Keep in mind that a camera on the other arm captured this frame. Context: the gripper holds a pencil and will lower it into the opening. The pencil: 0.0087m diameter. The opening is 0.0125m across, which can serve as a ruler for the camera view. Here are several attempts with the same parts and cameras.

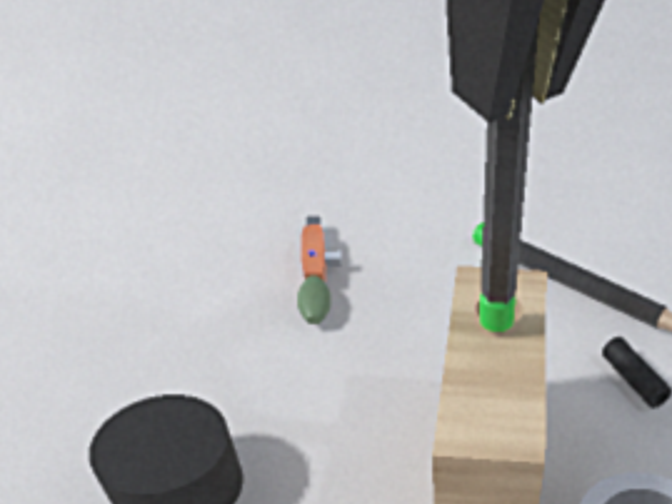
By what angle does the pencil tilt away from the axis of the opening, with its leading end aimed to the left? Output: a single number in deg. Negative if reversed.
0
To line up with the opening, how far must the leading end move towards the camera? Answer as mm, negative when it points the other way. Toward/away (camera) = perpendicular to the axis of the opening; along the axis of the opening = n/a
-7.3
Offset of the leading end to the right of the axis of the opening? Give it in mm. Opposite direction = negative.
-0.6
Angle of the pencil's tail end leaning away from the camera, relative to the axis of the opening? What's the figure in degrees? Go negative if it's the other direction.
-1
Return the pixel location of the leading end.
[496, 323]
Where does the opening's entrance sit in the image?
[499, 308]
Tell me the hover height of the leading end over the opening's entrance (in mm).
1.4 mm

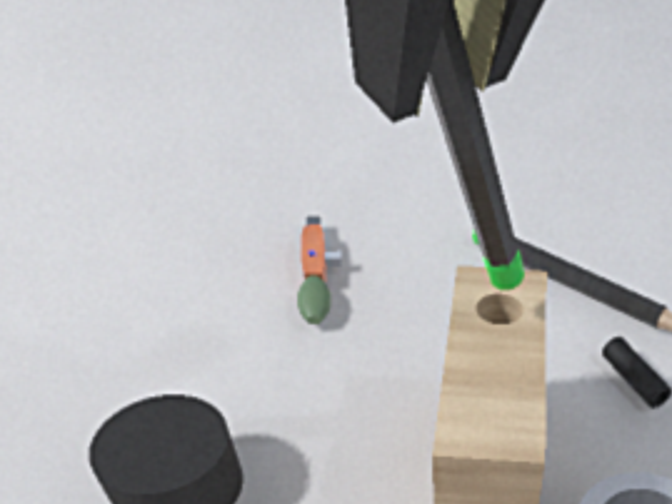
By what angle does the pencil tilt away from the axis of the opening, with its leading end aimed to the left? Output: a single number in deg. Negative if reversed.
-13
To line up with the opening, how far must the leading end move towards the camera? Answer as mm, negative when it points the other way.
-1.5
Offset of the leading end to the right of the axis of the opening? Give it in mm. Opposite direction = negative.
1.6
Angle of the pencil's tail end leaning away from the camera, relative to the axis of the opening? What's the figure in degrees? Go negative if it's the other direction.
-15
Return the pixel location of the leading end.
[507, 278]
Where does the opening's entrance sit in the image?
[499, 308]
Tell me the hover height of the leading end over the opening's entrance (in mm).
11.0 mm

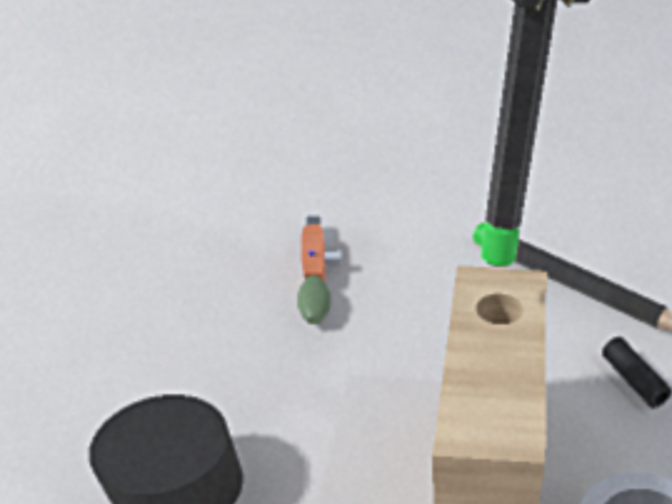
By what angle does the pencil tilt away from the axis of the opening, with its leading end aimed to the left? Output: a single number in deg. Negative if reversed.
5
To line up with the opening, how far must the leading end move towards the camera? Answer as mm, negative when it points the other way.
1.3
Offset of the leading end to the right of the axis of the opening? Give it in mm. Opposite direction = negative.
-1.3
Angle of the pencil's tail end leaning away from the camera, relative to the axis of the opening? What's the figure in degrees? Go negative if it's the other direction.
15
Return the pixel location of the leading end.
[497, 261]
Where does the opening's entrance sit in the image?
[499, 308]
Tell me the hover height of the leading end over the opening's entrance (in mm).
13.8 mm

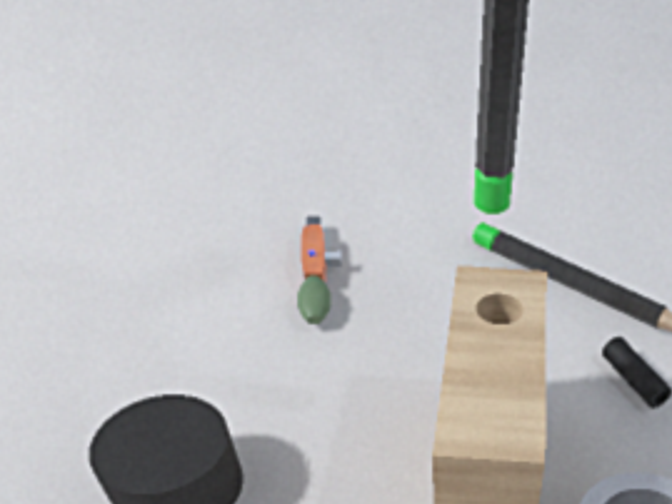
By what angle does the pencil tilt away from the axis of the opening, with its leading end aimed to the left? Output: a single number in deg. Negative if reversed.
1
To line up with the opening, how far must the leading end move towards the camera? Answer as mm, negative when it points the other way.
3.2
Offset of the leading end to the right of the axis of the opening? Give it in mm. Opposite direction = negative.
-3.4
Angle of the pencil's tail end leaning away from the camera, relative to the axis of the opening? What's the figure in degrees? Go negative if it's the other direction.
1
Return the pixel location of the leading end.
[491, 206]
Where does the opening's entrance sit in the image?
[499, 308]
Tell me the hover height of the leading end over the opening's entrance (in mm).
27.9 mm

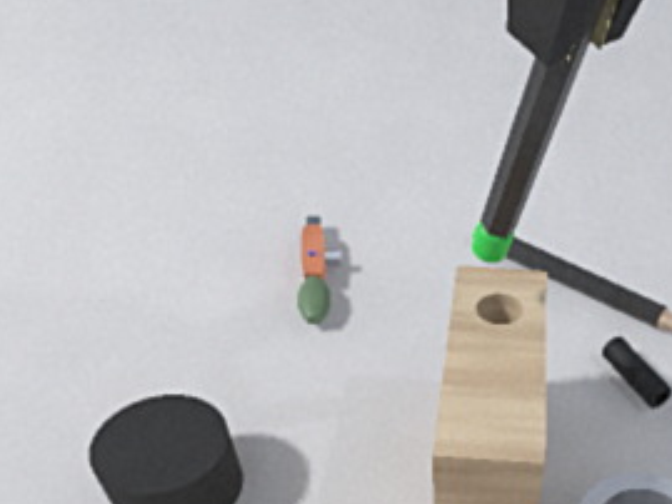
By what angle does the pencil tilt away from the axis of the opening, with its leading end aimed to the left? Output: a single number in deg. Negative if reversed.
12
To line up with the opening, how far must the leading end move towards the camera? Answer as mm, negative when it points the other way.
2.7
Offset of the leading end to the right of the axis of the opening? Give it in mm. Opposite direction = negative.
-3.8
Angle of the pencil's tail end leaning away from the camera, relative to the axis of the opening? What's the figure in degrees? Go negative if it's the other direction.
-12
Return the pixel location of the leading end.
[487, 252]
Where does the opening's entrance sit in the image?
[499, 308]
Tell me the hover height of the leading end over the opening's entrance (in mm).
15.4 mm

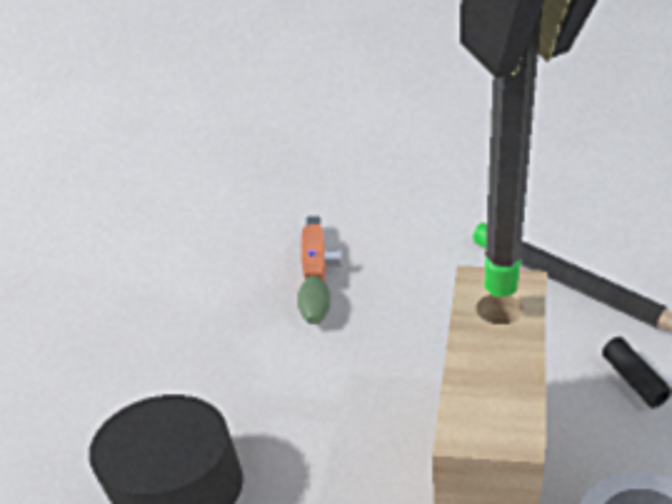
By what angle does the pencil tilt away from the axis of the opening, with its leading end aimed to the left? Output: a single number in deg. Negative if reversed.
0
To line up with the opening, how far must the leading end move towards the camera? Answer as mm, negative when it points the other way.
0.0
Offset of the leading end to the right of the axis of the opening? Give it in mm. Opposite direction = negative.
0.0
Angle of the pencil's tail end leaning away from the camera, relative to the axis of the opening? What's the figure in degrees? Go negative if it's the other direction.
0
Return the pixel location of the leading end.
[500, 288]
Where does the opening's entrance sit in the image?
[499, 308]
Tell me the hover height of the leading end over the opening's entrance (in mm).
6.5 mm

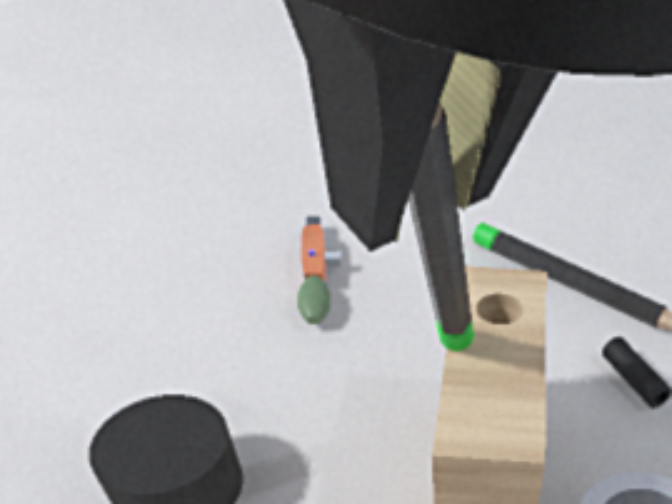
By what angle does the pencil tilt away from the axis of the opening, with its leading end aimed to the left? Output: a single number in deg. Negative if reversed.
-4
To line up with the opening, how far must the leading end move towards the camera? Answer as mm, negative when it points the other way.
-13.1
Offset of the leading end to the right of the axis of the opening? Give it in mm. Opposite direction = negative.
-10.5
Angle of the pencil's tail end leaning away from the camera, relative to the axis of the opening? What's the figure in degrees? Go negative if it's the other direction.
-24
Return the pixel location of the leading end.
[456, 336]
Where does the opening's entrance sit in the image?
[499, 308]
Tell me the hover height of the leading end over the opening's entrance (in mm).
1.5 mm
